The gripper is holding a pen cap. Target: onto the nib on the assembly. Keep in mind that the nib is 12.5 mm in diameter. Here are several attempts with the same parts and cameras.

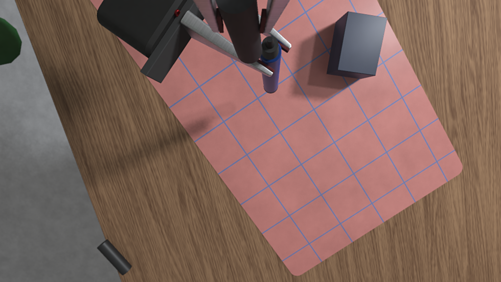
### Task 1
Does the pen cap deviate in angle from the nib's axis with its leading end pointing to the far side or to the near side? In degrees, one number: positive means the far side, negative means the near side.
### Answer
0.0
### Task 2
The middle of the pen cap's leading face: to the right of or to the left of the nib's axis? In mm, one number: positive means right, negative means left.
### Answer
-13.9
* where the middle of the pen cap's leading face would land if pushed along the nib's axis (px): (249, 51)

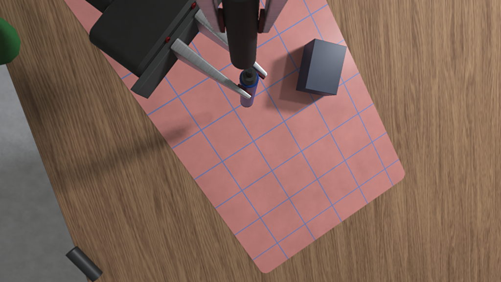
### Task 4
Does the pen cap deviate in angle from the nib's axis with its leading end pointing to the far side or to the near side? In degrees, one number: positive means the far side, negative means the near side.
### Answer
-8.0
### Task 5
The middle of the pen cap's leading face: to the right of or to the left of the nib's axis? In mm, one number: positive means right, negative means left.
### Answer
-5.2
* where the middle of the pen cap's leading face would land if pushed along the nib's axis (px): (243, 71)

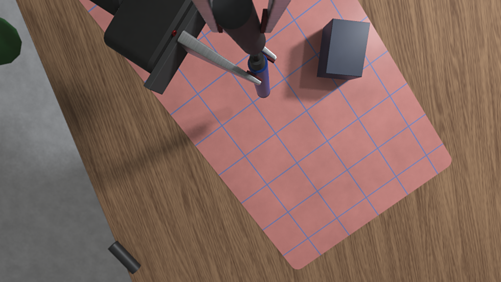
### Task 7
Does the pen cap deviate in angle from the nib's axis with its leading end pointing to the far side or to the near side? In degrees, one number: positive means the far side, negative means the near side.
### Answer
10.4
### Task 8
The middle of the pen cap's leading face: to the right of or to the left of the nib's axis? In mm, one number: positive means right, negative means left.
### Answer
-0.1
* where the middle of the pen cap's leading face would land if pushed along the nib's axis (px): (255, 54)

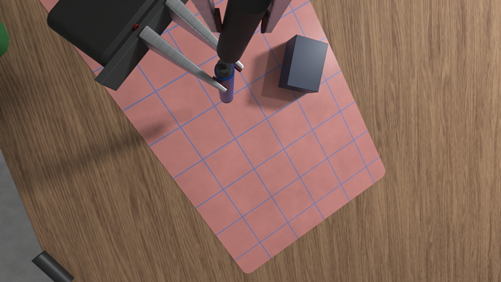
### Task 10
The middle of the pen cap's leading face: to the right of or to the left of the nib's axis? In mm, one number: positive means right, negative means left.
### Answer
4.1
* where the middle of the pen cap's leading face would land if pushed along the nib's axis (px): (229, 61)

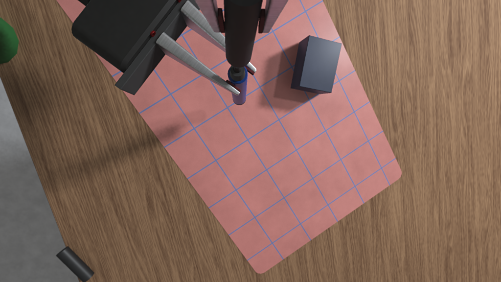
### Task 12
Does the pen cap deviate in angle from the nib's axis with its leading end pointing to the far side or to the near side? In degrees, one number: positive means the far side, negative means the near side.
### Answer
-4.8
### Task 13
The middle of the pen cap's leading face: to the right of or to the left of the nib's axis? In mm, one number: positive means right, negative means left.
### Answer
1.3
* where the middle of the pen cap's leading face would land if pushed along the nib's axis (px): (239, 66)

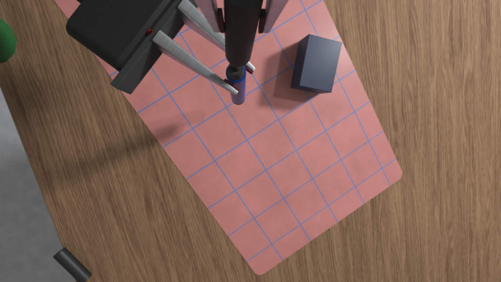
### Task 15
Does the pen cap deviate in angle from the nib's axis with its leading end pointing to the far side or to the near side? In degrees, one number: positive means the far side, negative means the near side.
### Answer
-3.3
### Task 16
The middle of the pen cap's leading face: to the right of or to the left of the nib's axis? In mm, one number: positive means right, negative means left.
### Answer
2.5
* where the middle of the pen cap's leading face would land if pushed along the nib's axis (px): (238, 63)

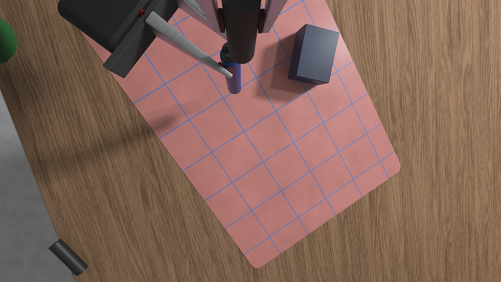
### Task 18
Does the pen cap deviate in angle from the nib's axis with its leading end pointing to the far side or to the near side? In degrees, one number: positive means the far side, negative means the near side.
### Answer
0.0
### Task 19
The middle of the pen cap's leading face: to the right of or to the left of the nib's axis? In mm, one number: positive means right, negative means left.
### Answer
8.4
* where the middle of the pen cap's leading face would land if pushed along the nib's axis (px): (241, 60)
